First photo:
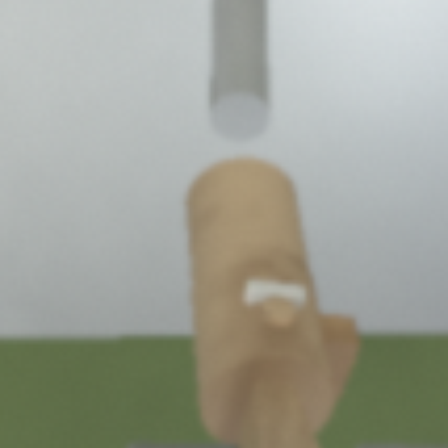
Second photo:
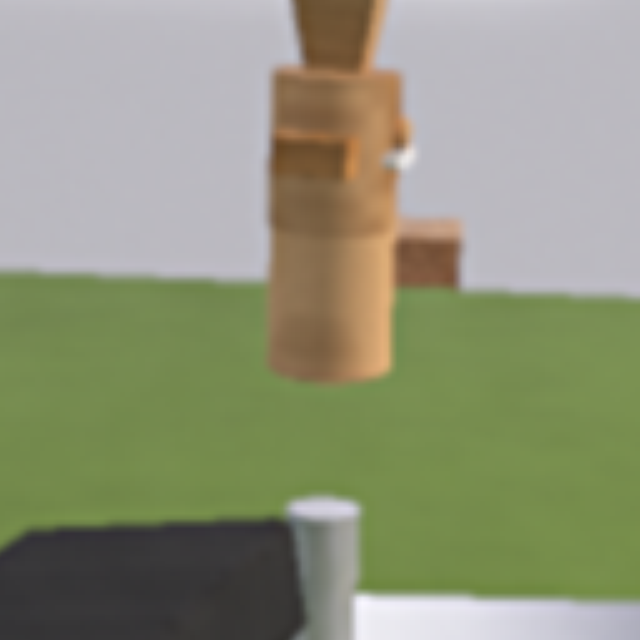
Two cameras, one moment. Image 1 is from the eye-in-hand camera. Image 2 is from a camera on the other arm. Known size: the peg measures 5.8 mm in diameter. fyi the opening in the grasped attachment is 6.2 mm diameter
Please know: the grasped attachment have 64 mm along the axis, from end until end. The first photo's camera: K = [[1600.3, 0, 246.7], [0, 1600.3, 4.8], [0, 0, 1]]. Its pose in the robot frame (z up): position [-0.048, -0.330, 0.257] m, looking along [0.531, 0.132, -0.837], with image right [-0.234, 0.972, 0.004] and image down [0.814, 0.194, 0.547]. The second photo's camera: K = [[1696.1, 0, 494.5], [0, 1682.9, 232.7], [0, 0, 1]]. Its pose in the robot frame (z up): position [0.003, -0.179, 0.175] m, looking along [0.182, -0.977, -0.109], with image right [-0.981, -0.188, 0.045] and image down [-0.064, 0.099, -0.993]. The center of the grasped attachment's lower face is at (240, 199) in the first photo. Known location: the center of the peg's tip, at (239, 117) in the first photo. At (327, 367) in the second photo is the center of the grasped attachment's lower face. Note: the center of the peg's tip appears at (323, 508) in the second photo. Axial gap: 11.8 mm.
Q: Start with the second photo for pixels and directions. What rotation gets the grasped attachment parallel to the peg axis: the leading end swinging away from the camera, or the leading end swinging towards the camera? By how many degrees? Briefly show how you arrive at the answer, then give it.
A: If it were straight, the grasped attachment would be seen about 79° from end-on
It's seen about 74° from end-on
Its back end leans 79 - 74 = 5° towards the camera, so its leading end points away from the camera
Answer: towards, 5 degrees

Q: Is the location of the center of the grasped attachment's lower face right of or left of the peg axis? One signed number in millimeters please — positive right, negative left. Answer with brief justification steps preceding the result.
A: Leading end at (327, 367), peg at (323, 508)
Gap along the axis ≈ 11.8 mm
Pushed straight on, it lands at (322, 508)
Its miss has a component of 0.9 px left
Scale that way ≈ 12.33 px/mm
Offset = 0.9 / 12.33 = 0.1 mm
Answer: -0.1

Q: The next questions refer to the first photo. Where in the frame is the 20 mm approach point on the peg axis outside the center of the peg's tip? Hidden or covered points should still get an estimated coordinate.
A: (240, 262)

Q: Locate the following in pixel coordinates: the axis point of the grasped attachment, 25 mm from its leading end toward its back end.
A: (268, 413)

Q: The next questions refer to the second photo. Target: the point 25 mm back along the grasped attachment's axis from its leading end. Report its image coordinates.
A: (337, 60)

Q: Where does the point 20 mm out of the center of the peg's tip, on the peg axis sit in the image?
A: (332, 267)

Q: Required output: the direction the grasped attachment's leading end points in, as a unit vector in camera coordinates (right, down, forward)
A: [-0.05, 0.98, 0.19]

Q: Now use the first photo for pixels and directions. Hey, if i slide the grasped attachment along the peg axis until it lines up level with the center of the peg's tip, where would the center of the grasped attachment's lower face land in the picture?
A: (240, 118)

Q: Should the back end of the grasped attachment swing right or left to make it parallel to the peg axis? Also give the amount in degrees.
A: left, 5 degrees
